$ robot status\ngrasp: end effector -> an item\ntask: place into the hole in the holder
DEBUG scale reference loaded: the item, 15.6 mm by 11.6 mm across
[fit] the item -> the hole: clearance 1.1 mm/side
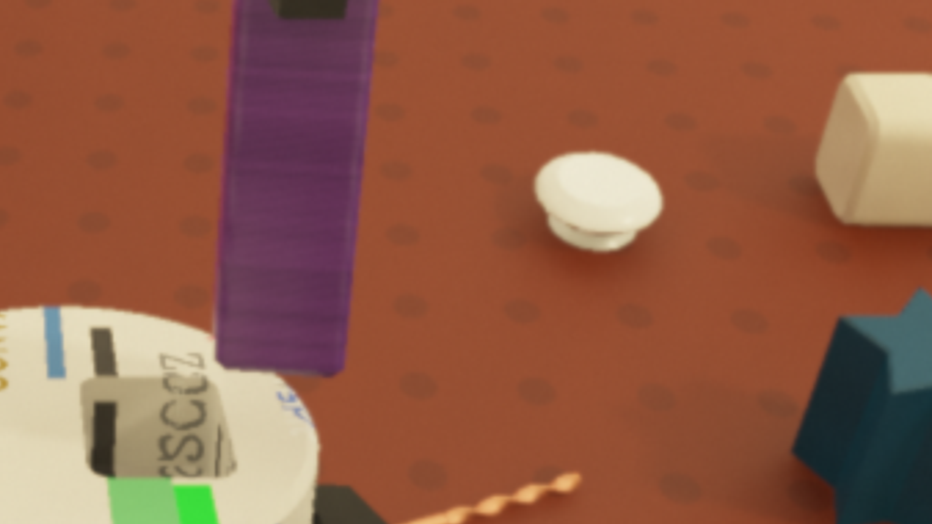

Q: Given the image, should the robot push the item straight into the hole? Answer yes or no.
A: No. Tilt the item's tail end 3.7° toward the camera, pivoting on its tip. Twist it 7.5° counterclockwise, as seen from its tail end. Shift the item 11 mm left and 2 mm toward the camera. Then push it straight in.
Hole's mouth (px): (155, 424)
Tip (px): (275, 341)
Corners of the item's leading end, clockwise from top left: (222, 307), (322, 314), (333, 377), (223, 370)
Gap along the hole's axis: 9 mm
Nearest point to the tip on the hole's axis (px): (160, 340)
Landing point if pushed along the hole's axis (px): (267, 425)
